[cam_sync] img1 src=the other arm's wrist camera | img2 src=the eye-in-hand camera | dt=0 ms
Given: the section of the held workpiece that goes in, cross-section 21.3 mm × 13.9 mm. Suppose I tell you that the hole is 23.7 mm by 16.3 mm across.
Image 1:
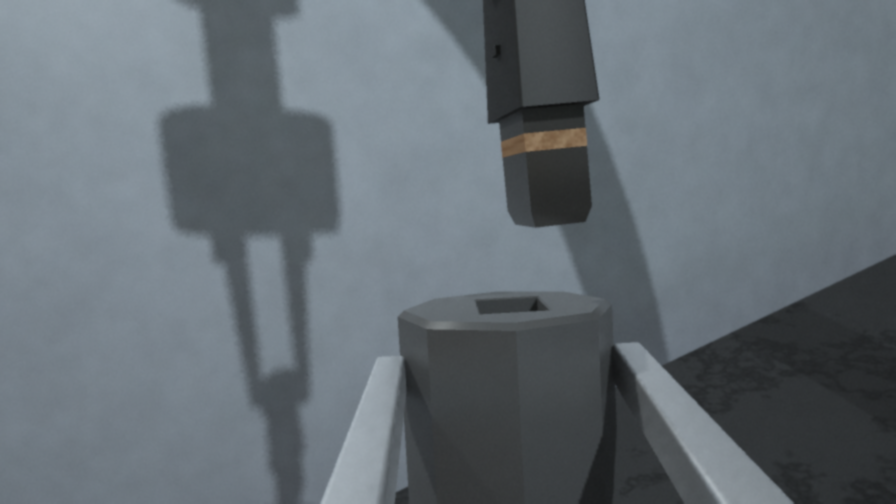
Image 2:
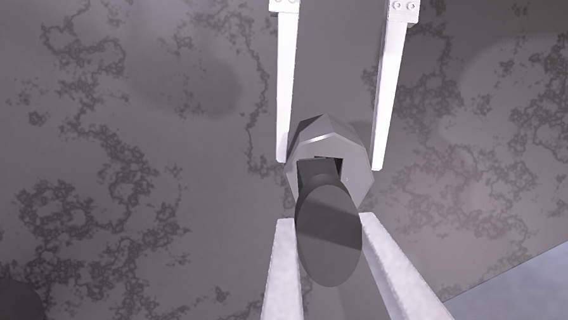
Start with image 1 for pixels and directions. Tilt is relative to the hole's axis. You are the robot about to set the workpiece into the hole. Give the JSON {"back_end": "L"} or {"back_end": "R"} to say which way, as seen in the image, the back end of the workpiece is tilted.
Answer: {"back_end": "L"}

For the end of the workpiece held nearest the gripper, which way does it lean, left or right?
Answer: left

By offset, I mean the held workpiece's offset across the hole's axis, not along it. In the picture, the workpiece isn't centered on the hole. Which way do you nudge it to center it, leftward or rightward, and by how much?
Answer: Leftward, 10.0 mm

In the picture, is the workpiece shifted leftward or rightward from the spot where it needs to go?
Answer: It's shifted rightward.

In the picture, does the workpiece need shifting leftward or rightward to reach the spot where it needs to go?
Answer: It needs shifting leftward.

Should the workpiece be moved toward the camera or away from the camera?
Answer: away from the camera

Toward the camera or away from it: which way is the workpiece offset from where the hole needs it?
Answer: Toward

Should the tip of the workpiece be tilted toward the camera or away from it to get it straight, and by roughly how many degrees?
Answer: Toward the camera, 2°
